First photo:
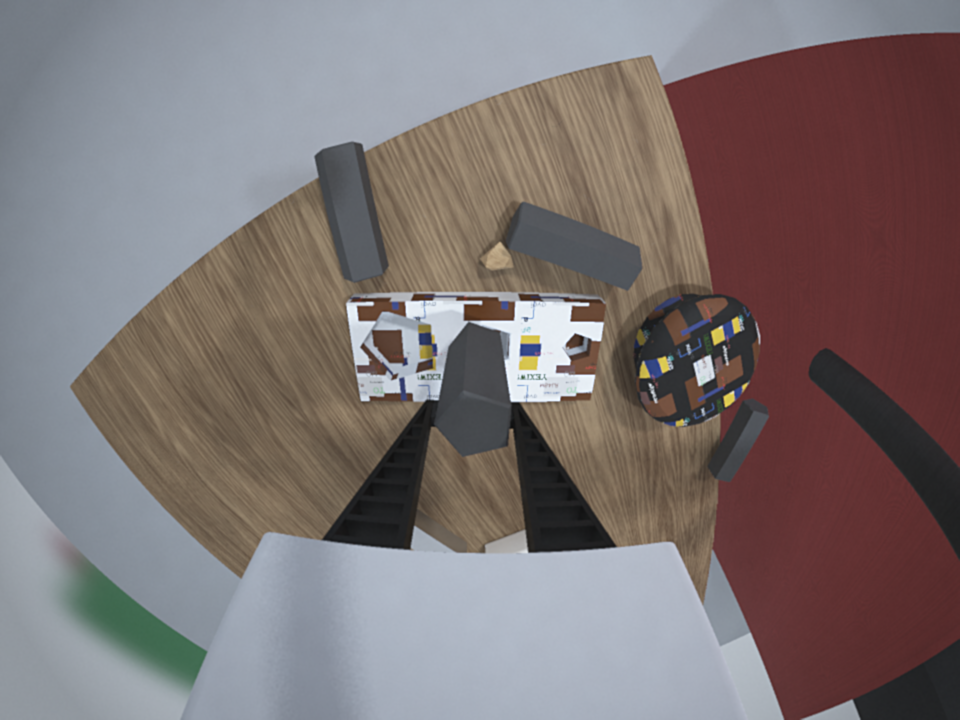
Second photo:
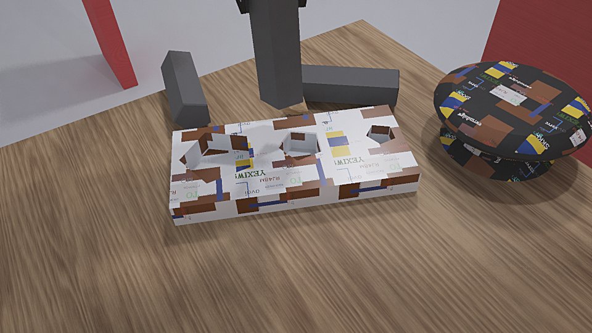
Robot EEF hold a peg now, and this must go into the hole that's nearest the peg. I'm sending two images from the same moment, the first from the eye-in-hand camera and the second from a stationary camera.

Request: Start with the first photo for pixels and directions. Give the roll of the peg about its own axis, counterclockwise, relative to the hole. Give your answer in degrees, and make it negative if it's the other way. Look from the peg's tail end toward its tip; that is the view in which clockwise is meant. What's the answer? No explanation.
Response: -1

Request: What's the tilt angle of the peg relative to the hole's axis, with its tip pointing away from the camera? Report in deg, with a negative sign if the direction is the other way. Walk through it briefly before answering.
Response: If it were straight, the peg would be seen about 26° from end-on
It's seen about 22° from end-on
Its tail end leans 26 - 22 = 4° towards the camera, so its tip points away from the camera
Answer: 4

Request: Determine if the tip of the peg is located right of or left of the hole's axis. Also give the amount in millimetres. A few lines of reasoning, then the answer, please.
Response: Tip at [476, 346], hole at [489, 347]
Gap along the axis ≈ 37.3 mm
Pushed straight in, it lands at [475, 325]
Its miss has a component of 12.1 px left
Scale that way ≈ 1.29 px/mm
Offset = 12.1 / 1.29 = 9.4 mm
Answer: 9.4 mm left

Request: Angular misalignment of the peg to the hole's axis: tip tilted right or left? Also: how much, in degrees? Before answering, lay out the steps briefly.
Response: Tip at [476, 346]
50 mm back along its center line: [476, 379]
If it were straight, that would be at [477, 385]
The difference has a component of 1.1 px left
At about 1.79 px/mm, that's 1.1 / 1.79 = 0.6 mm
Its tail end leans asin(0.6 / 50) = 1° that way, so its tip points right
Answer: 1° right

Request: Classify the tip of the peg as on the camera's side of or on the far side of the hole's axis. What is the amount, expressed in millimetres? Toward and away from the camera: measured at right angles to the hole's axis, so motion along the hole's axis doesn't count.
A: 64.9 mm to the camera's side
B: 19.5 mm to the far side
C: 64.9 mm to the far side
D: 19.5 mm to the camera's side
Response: D

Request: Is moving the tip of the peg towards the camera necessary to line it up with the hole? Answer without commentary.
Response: no
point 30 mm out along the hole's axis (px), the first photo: [491, 365]
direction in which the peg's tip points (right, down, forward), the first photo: [0.00, -0.40, 0.92]
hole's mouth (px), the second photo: [300, 144]
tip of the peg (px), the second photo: [283, 98]
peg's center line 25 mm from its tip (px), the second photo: [280, 71]
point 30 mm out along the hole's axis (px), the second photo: [300, 117]
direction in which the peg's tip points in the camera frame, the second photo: [0.06, 0.74, 0.67]
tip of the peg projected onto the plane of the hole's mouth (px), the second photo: [285, 131]
